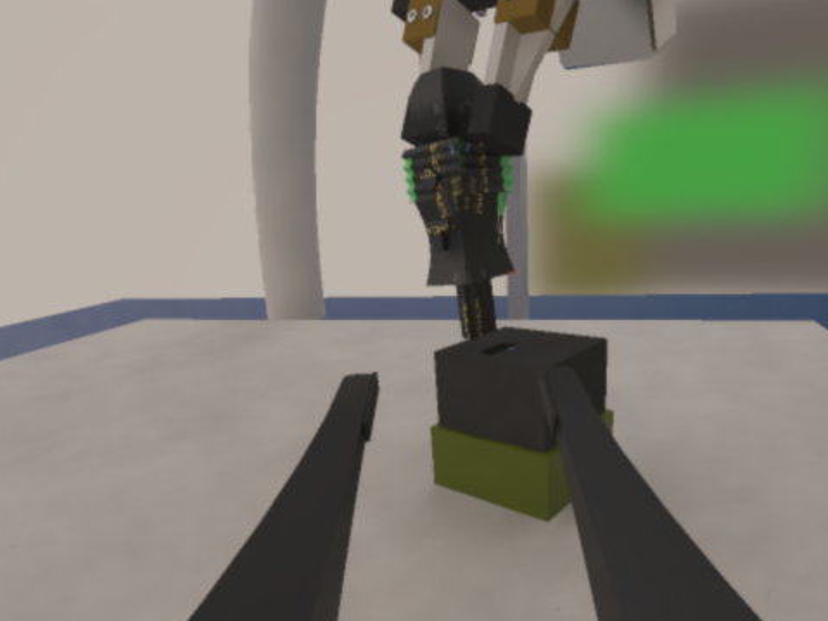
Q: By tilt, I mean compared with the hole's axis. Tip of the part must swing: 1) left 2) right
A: 1
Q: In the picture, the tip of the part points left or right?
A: right
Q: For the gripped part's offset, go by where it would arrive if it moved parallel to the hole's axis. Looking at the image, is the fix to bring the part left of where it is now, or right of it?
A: The fix is to bring it right.
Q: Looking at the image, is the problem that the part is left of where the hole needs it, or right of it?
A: It's left of it.
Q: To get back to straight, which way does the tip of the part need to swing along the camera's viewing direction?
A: Away from the camera
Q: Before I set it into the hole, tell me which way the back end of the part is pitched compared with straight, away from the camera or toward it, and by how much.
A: Away from the camera by 2.8°
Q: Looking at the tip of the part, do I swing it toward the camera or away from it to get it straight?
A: Away
